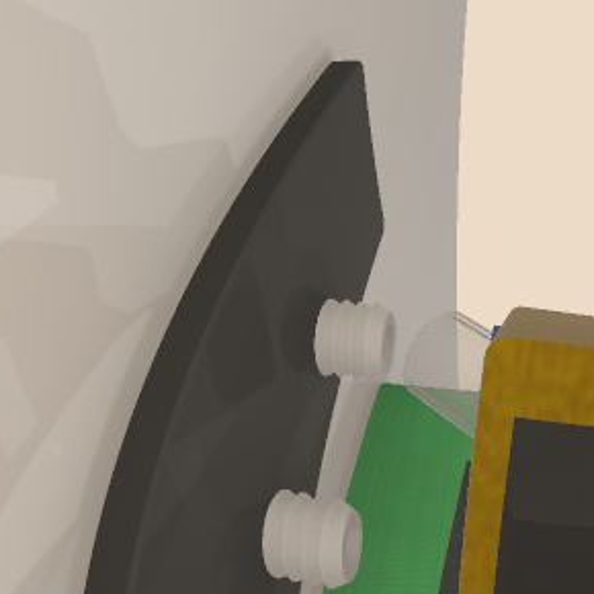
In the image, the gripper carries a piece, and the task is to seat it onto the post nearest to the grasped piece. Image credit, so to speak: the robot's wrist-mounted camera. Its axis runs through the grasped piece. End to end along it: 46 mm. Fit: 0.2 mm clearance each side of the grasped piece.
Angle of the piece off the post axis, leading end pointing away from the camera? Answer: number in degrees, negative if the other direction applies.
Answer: 27
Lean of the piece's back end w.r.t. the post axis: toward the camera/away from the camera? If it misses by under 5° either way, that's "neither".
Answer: Toward
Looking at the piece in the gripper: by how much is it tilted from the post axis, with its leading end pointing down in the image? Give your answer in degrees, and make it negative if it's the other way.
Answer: -25
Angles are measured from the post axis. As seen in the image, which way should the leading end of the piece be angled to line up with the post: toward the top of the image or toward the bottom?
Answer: bottom
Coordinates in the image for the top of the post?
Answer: (389, 343)
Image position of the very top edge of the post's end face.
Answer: (391, 312)
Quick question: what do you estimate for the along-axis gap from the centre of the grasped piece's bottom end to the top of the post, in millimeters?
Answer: 10.7 mm
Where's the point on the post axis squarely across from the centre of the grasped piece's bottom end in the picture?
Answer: (436, 347)
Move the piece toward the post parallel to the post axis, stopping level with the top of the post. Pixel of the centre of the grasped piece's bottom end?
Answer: (388, 348)
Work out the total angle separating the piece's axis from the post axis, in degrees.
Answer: 36°
